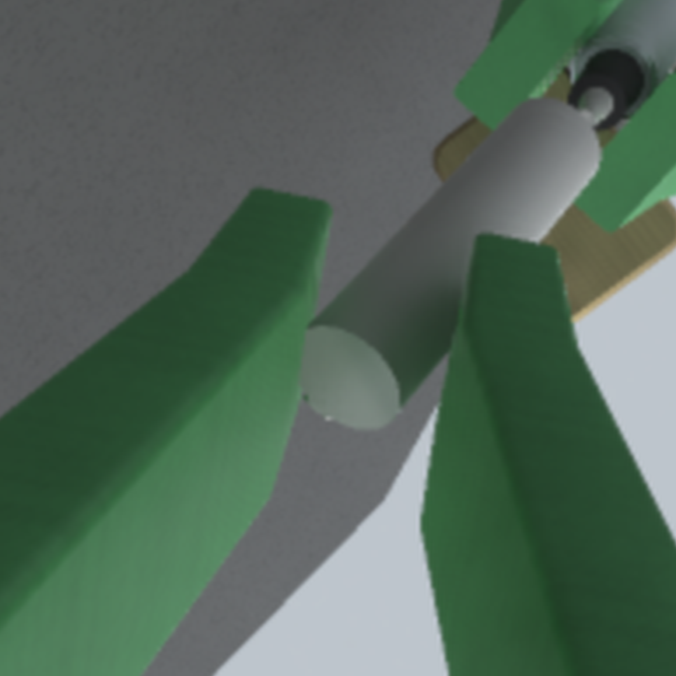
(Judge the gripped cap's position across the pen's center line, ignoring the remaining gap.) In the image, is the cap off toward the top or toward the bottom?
Top

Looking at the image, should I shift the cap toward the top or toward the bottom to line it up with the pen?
Shift it toward the bottom of the image.

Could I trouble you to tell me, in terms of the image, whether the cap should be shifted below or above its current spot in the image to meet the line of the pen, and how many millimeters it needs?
Below, 3.2 mm

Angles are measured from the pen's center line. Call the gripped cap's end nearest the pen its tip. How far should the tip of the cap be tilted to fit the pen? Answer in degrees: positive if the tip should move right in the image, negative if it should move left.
-11.4°

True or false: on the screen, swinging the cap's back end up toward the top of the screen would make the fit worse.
False

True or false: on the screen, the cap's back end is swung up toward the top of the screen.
False
